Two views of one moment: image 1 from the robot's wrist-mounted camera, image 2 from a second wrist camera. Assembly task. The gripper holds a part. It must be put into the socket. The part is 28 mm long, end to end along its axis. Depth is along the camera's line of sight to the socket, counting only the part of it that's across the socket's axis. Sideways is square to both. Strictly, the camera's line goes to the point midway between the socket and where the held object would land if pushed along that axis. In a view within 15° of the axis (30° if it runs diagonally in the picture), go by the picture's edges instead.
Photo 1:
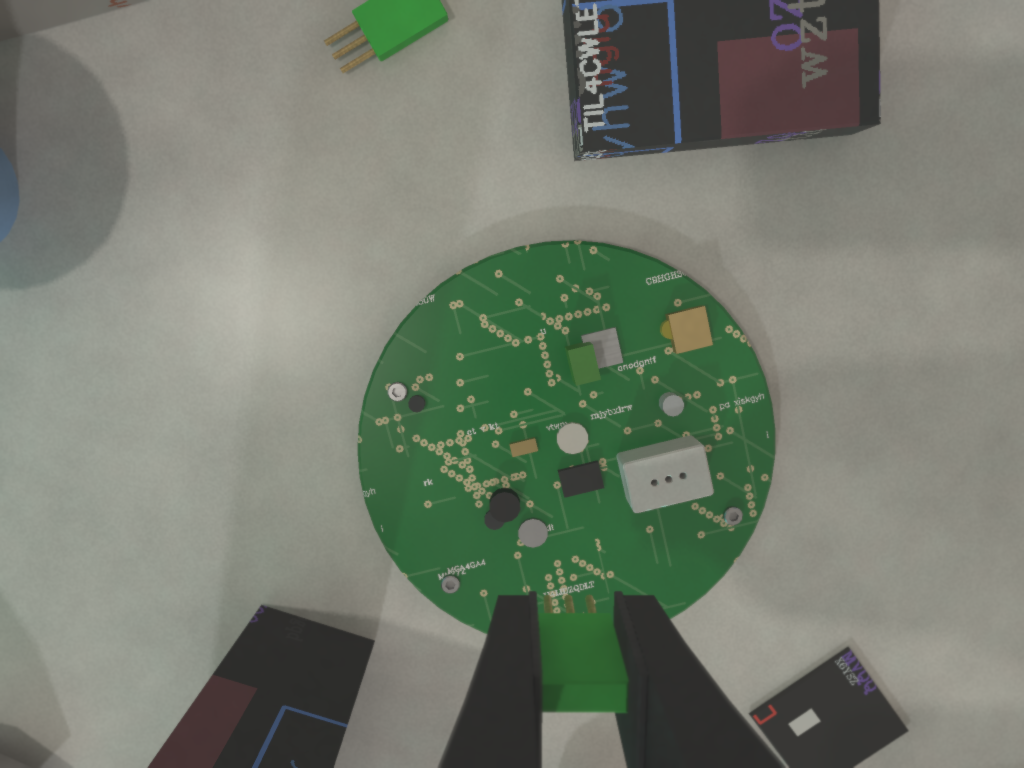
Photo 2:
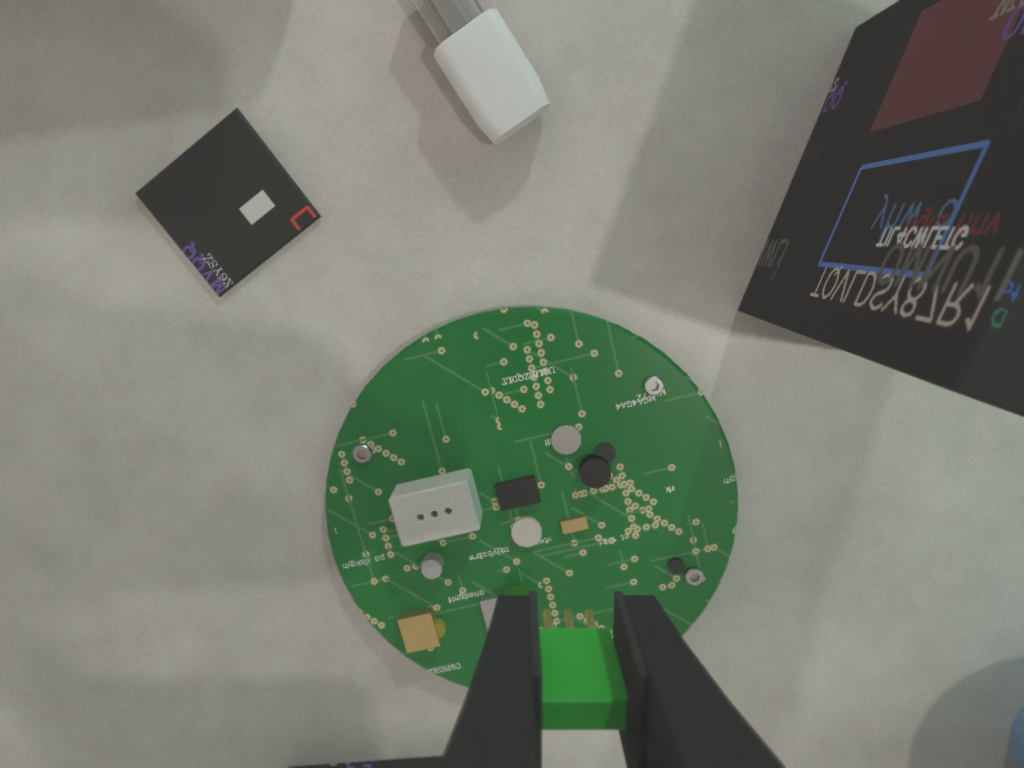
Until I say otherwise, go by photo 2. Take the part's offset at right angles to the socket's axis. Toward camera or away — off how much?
7.8 mm toward the camera.

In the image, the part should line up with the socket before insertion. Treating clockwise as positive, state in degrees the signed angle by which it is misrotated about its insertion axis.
+14°

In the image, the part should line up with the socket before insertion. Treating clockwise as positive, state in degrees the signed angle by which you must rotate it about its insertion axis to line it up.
-14°

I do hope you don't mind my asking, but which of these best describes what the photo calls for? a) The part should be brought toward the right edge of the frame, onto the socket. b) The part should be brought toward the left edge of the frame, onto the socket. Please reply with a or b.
b

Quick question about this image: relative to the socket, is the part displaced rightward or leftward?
It's displaced rightward.
